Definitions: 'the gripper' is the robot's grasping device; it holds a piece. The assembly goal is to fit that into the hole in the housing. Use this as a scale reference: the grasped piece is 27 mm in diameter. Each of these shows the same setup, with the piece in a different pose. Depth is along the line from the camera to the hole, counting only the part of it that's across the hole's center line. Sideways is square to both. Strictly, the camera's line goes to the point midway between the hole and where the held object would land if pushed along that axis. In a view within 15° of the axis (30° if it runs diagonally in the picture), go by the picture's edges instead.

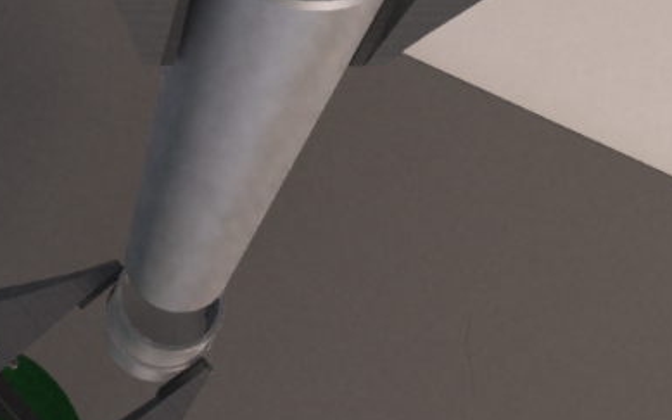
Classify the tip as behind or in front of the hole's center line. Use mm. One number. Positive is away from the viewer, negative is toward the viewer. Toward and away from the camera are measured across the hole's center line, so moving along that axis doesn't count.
+1.5
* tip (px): [176, 261]
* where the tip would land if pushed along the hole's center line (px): [164, 287]

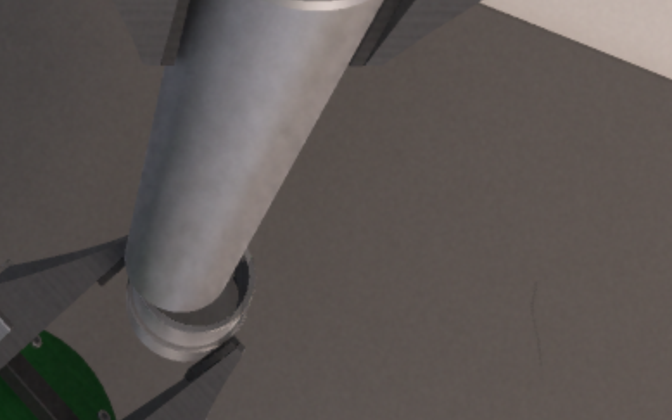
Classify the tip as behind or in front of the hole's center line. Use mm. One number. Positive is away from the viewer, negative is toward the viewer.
+0.5
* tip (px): [176, 261]
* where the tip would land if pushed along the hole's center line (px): [176, 263]

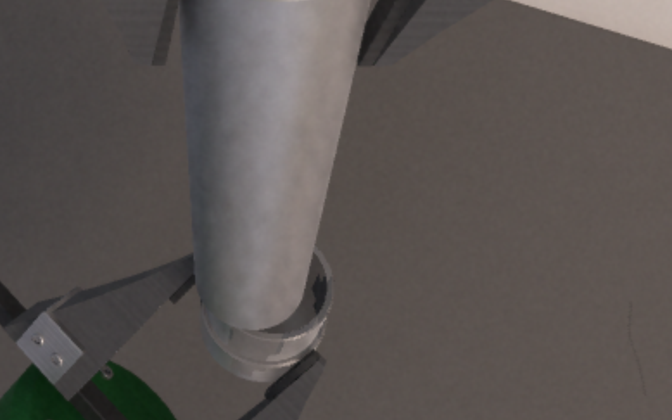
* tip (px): [249, 278]
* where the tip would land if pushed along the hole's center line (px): [248, 280]

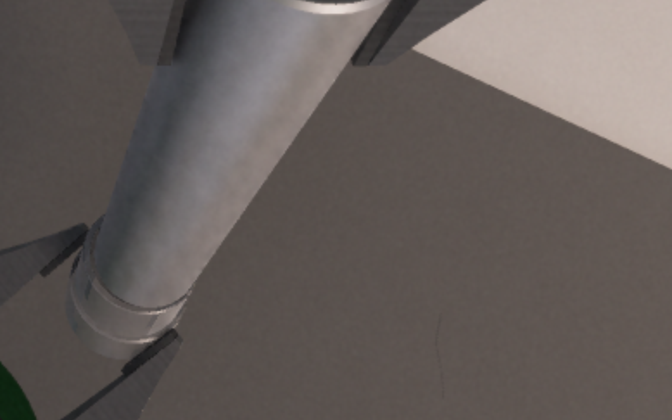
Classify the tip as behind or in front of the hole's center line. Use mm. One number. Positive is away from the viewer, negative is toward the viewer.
-1.6
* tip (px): [146, 256]
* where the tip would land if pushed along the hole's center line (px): [143, 263]

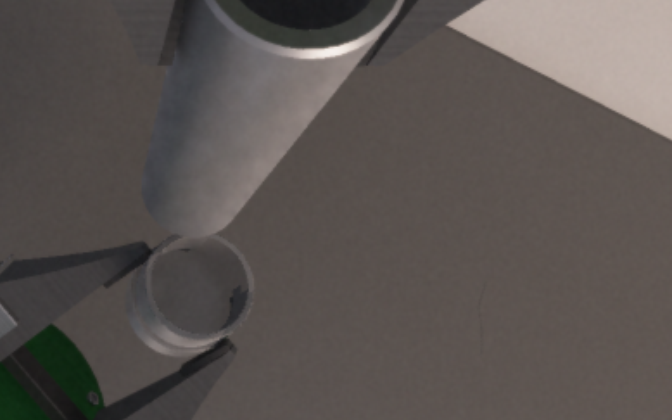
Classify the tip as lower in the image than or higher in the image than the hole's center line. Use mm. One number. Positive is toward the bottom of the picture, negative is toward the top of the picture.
-22.5
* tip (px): [191, 187]
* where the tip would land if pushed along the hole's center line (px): [179, 205]

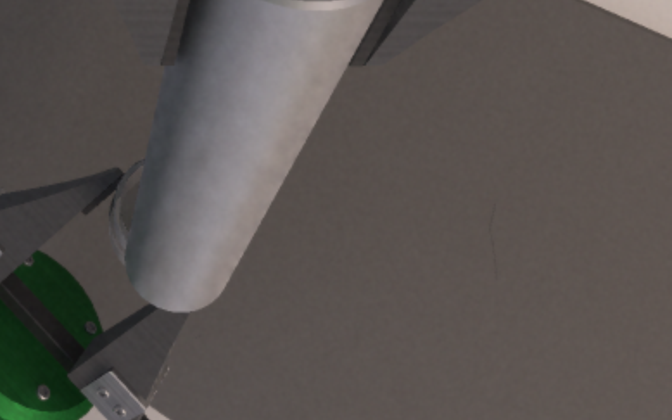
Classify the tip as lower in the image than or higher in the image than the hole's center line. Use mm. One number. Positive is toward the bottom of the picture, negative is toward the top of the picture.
+17.5
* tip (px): [176, 261]
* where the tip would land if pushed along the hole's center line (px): [172, 268]

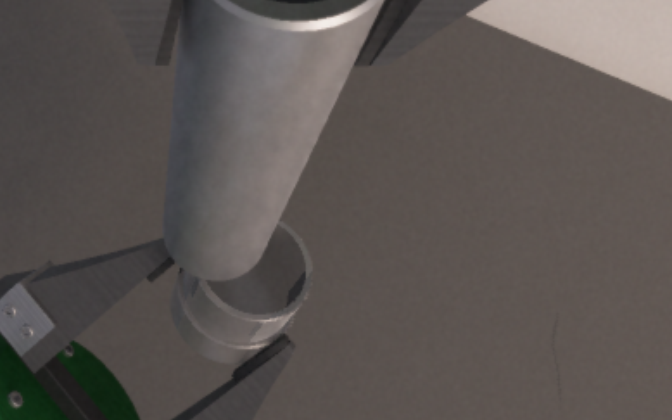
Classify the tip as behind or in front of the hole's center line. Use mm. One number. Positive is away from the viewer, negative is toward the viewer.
+1.1
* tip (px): [214, 230]
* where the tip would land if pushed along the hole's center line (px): [211, 236]

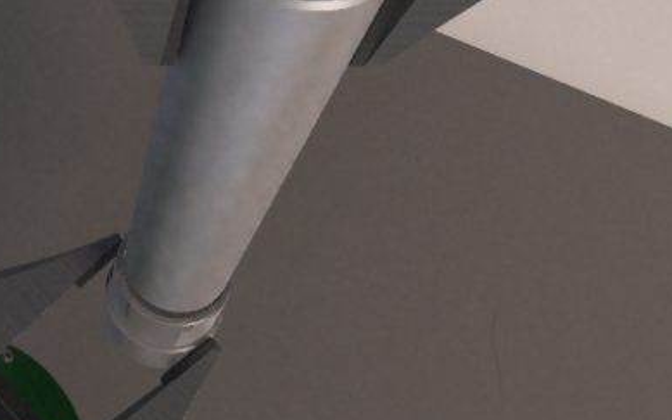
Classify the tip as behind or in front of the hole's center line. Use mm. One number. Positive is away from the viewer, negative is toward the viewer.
0.0
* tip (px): [176, 261]
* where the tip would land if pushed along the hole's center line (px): [174, 267]
